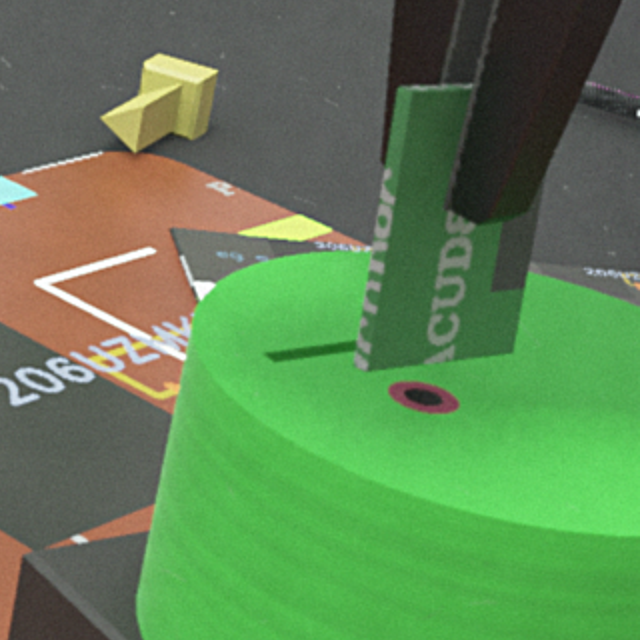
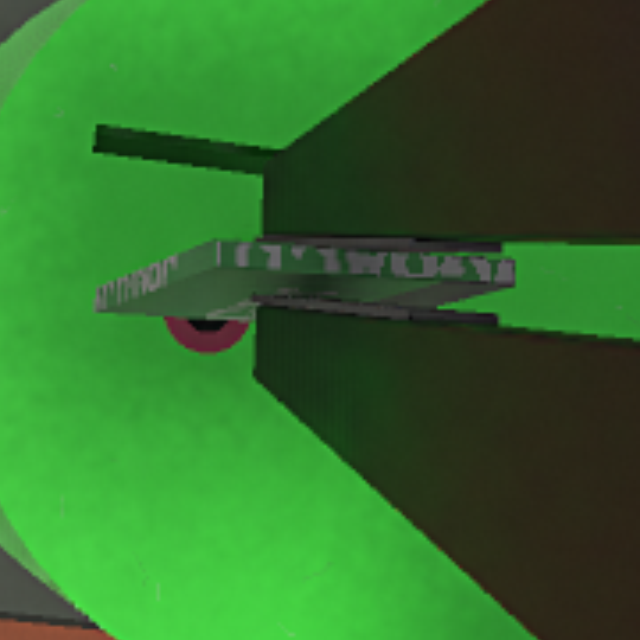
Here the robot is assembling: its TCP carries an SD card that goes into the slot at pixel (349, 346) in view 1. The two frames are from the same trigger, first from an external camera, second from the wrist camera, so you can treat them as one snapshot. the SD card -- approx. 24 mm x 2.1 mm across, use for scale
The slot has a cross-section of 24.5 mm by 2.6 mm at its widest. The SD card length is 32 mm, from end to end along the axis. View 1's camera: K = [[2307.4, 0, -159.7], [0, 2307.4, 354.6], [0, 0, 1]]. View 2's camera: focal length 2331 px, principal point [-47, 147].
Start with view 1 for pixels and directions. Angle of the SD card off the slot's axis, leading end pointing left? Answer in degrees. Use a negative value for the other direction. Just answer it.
-4
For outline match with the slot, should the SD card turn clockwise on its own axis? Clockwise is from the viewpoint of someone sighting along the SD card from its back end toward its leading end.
Yes
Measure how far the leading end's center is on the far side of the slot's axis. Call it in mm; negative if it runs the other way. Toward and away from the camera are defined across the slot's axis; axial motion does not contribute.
-9.3
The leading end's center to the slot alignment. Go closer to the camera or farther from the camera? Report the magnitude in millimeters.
9.3 mm farther
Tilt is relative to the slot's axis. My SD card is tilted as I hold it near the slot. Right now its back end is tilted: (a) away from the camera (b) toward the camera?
a
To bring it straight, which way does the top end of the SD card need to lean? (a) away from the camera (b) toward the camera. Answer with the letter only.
b
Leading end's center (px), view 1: [434, 360]
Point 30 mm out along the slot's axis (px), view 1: [403, 112]
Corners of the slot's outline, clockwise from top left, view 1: [261, 353], [419, 331], [433, 340], [274, 362]
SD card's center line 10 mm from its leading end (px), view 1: [449, 276]
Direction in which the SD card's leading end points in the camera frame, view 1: [-0.09, 0.95, 0.29]
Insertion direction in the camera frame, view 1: [-0.11, 0.89, 0.43]
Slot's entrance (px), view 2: [226, 156]
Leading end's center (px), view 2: [226, 308]
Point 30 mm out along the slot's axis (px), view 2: [330, 144]
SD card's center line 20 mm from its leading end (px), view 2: [309, 281]
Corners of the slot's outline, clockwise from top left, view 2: [96, 123], [358, 160], [354, 188], [92, 152]
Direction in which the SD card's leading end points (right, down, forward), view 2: [-0.22, 0.17, 0.96]
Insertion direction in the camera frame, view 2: [-0.15, 0.04, 0.99]
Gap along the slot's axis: 4.7 mm
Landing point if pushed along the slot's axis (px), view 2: [212, 306]
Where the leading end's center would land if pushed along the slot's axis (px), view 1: [425, 396]
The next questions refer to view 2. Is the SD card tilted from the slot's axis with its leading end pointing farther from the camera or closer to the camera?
Closer
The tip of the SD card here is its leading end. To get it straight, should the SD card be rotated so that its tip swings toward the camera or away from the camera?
Away from the camera
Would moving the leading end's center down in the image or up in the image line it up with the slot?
Up
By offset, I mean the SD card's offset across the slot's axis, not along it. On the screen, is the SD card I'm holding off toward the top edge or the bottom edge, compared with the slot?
bottom
